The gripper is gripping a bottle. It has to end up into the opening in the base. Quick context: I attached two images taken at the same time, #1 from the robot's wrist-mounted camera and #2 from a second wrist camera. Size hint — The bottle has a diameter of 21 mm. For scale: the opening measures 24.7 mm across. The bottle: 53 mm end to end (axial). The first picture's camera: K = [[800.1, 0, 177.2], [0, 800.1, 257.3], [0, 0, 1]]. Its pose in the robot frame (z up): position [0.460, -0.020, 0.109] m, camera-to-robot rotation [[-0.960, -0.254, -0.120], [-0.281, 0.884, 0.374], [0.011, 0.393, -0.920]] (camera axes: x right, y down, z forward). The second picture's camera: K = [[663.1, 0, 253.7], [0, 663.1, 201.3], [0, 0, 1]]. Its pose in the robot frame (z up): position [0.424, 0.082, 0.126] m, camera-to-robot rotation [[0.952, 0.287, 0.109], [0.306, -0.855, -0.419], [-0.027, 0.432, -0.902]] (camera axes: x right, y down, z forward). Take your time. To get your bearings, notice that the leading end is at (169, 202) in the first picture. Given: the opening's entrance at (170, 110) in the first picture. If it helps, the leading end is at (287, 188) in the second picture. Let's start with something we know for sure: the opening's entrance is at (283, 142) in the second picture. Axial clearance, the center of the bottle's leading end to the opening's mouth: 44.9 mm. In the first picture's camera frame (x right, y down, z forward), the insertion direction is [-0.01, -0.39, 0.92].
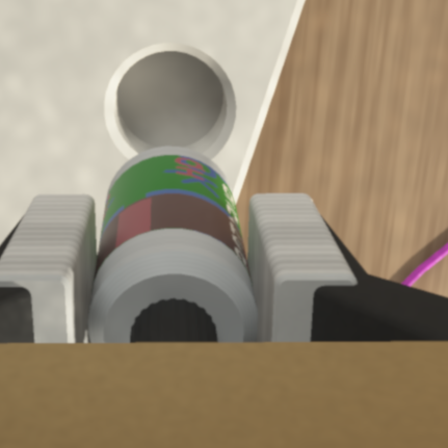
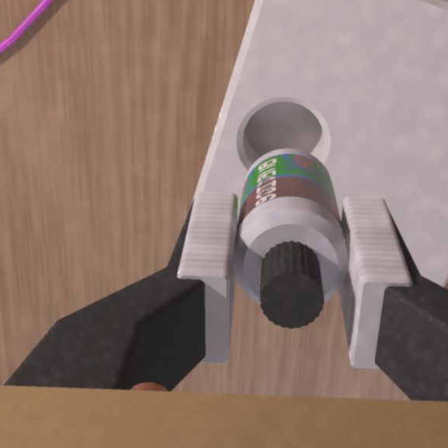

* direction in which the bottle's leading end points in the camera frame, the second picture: [0.03, -0.37, 0.93]
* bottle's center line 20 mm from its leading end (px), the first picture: (171, 257)
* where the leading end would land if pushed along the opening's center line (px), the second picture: (284, 126)

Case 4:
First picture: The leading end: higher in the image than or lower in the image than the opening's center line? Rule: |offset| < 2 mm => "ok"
lower

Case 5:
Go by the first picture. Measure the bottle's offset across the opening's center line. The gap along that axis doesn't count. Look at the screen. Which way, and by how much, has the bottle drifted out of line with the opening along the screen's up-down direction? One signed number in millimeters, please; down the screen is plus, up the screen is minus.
+5.3 mm
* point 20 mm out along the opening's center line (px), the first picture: (170, 133)
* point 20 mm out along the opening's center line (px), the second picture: (284, 168)
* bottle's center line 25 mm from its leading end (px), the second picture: (289, 231)
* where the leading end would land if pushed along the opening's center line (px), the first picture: (169, 134)

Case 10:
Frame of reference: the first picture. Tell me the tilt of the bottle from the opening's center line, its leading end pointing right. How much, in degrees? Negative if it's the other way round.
0

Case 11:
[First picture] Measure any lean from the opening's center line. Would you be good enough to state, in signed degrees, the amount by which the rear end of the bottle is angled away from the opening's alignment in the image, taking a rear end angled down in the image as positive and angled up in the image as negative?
+4°

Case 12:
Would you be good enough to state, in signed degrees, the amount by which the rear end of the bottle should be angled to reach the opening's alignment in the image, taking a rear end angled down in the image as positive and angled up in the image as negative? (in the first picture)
-4°
